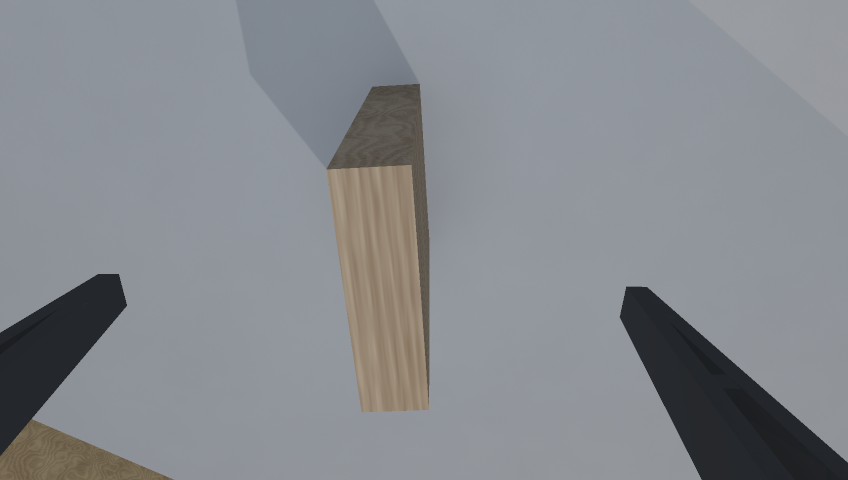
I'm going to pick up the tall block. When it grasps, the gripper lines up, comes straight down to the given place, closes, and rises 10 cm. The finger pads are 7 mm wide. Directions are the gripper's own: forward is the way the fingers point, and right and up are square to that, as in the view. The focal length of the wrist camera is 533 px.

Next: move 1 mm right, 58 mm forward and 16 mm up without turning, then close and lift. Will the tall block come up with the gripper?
Yes

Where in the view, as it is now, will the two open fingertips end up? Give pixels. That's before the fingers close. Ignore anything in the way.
(220, 136) and (571, 144)
